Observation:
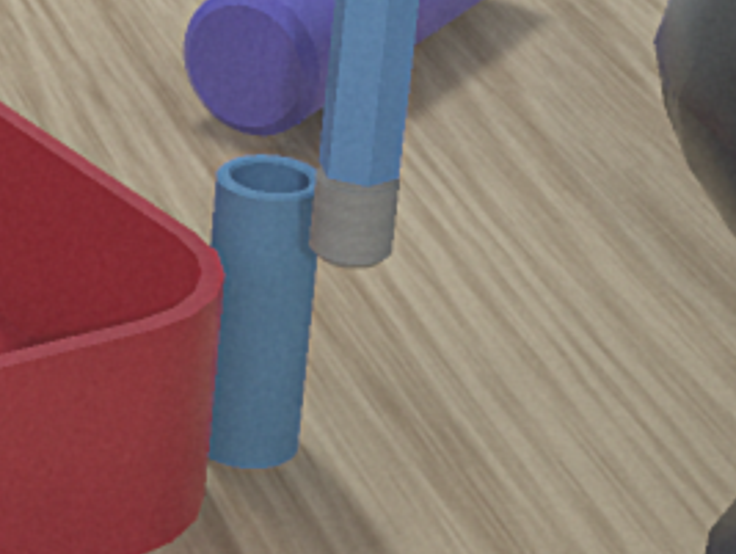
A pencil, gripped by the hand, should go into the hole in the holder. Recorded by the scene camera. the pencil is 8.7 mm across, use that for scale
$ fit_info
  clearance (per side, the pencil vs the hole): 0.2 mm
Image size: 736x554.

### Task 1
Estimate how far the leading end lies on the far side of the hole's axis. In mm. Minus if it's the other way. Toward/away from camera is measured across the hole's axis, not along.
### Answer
-33

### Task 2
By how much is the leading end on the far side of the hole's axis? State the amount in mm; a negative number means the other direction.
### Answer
-33

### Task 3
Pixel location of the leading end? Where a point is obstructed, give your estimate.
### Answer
[349, 255]

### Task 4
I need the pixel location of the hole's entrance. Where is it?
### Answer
[271, 175]

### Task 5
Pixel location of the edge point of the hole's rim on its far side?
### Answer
[273, 160]

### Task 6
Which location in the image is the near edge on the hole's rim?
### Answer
[269, 191]

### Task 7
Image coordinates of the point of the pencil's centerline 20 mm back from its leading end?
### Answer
[368, 77]

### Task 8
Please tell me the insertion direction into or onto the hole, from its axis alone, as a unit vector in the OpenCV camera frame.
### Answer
[-0.08, 0.94, 0.34]

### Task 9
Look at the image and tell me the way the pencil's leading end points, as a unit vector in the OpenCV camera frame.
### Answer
[-0.08, 0.94, 0.34]

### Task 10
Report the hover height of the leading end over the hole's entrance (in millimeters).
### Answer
6 mm

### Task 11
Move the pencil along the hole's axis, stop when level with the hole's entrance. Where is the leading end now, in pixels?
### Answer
[343, 309]
